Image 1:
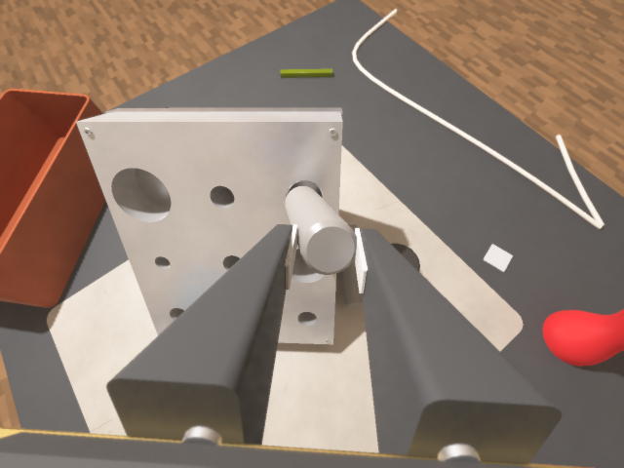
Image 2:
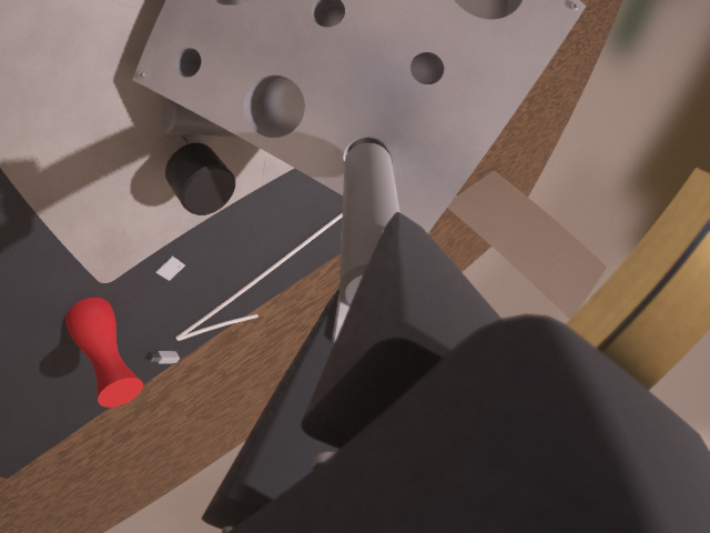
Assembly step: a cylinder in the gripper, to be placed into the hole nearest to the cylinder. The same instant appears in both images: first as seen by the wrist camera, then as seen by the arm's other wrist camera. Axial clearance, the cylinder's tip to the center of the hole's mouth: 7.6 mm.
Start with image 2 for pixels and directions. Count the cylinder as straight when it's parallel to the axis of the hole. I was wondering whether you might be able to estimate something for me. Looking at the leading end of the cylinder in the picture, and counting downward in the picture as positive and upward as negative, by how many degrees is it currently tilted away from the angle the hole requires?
-16°
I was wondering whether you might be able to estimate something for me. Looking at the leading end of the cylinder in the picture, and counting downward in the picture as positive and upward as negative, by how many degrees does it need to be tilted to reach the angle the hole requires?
+16°
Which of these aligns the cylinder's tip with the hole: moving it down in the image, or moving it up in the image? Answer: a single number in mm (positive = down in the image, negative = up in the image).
0.8
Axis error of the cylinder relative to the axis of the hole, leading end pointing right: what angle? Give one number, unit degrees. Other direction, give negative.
-5
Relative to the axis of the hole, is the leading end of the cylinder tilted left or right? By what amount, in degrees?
left, 5°
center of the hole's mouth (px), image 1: (304, 198)
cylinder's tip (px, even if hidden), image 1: (302, 203)
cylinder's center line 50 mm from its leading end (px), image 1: (315, 224)
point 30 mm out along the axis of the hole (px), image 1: (301, 219)
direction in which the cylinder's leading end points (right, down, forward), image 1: [-0.16, -0.30, 0.94]
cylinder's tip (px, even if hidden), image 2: (367, 162)
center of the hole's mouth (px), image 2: (367, 160)
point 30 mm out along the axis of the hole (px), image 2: (363, 174)
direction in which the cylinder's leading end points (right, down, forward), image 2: [0.00, -0.68, 0.73]
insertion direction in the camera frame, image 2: [0.08, -0.45, 0.89]
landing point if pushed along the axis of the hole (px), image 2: (368, 158)
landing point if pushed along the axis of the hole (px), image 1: (303, 198)
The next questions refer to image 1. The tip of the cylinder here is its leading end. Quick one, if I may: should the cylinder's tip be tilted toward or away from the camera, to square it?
Toward
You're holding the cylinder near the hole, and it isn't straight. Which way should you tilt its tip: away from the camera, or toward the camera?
toward
